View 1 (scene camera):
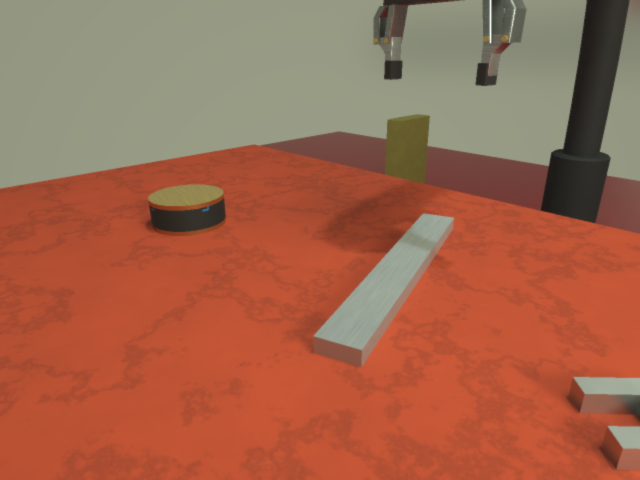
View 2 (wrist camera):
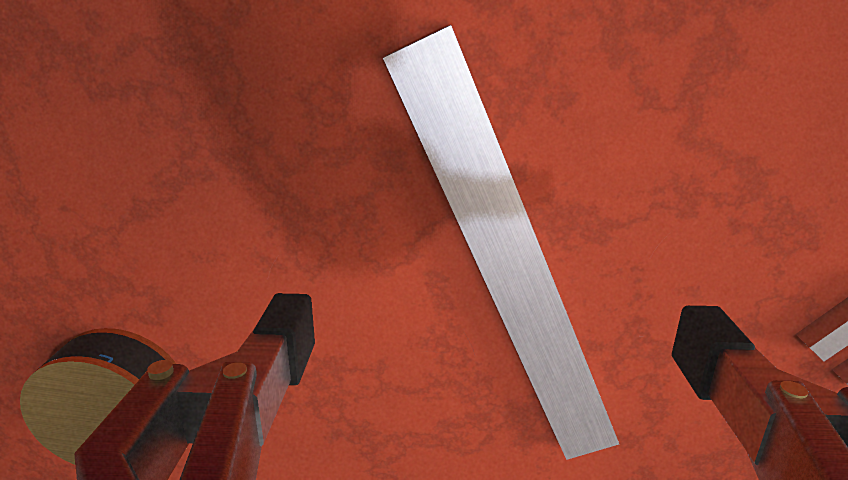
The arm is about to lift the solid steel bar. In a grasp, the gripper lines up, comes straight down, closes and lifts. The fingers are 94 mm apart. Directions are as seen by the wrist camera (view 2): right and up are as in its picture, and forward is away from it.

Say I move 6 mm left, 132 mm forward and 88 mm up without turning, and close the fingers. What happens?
It swings in the fingers, since they grip too far from its center of mass.

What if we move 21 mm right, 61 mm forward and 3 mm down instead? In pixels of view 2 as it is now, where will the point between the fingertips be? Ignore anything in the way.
(529, 307)

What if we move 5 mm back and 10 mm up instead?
(495, 288)

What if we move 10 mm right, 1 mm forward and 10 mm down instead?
(529, 363)
